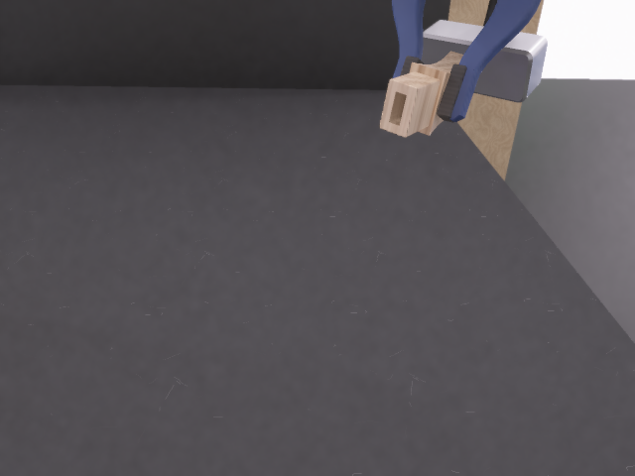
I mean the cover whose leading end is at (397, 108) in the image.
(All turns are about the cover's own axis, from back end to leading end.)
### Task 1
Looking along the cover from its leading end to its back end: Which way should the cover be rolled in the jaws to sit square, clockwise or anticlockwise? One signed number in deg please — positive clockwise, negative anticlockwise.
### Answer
-6.3
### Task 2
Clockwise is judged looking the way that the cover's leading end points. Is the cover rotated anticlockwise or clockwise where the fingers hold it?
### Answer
Anticlockwise
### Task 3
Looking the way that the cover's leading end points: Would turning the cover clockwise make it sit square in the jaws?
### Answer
Yes
